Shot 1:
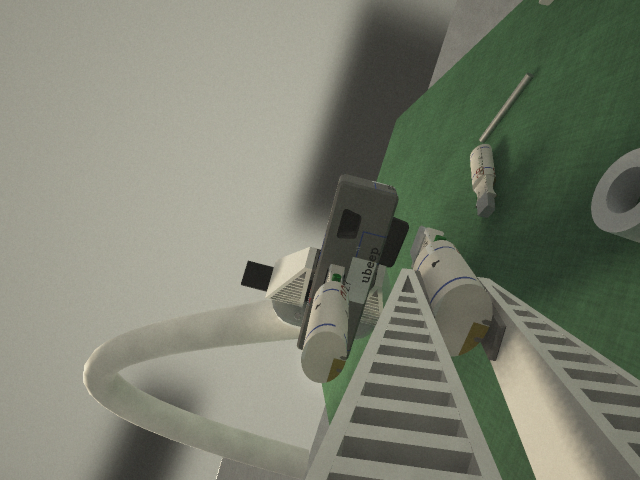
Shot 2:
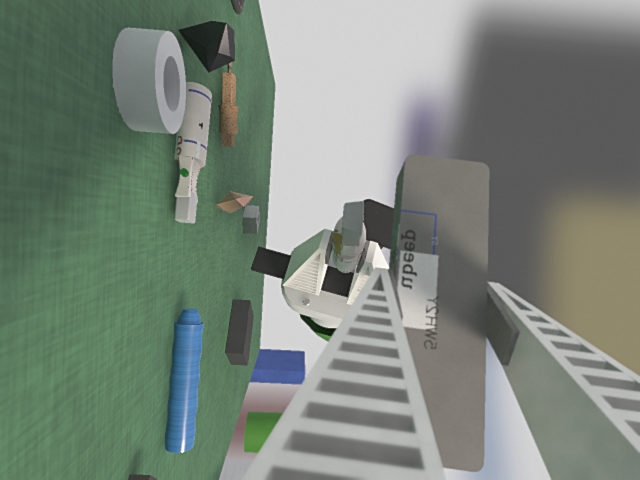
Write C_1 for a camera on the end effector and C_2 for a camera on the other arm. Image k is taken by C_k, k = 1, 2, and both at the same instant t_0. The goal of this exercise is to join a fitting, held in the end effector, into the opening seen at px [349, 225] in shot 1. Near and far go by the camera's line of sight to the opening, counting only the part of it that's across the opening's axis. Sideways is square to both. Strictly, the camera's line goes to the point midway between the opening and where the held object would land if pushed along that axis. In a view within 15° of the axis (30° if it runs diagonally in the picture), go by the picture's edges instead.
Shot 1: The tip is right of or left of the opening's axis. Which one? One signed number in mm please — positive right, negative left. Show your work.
Tip at (423,241), opening at (349,225)
Gap along the axis ≈ 9.8 mm
Pushed straight in, it lands at (419,234)
Its miss has a component of 67.8 px right
Scale that way ≈ 2.29 px/mm
Offset = 67.8 / 2.29 = 29.6 mm
Answer: 29.6

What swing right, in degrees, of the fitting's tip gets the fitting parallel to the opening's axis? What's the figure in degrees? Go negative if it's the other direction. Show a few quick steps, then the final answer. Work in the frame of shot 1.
Tip at (423,241)
50 mm back along its center line: (446,291)
If it were straight, that would be at (447,299)
The difference has a component of 0.1 px left
At about 3.41 px/mm, that's 0.1 / 3.41 = 0.0 mm
Its rear end leans asin(0.0 / 50) = 0° that way
Answer: 0

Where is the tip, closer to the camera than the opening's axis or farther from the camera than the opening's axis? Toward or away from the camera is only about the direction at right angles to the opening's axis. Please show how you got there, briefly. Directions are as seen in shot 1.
Tip at (423,241), opening at (349,225)
Gap along the axis ≈ 9.8 mm
Pushed straight in, it lands at (419,234)
Its miss has a component of 20.9 px farther from the camera
Scale that way ≈ 2.14 px/mm
Offset = 20.9 / 2.14 = 9.8 mm
Answer: farther

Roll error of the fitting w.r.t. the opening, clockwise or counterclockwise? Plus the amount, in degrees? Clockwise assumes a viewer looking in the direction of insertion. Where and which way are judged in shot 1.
clockwise, 2 degrees

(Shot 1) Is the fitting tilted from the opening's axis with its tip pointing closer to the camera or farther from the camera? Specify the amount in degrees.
farther, 3 degrees

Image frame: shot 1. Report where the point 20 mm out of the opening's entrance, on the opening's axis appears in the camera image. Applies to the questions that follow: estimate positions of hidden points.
(348,241)

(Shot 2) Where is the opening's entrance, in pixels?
(442,229)

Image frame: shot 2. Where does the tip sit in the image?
(353,216)

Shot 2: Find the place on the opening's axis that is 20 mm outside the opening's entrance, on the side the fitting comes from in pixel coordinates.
(427,244)

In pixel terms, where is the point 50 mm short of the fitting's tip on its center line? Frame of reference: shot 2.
(347,245)

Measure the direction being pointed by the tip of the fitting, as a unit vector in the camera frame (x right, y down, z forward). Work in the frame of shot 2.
[-0.03, -0.23, -0.97]

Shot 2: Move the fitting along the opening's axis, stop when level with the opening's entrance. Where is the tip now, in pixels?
(355,206)

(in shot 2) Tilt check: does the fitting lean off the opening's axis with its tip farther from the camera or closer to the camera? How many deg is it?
closer, 3 degrees

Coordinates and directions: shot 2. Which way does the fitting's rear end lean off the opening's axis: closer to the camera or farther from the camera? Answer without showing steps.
farther
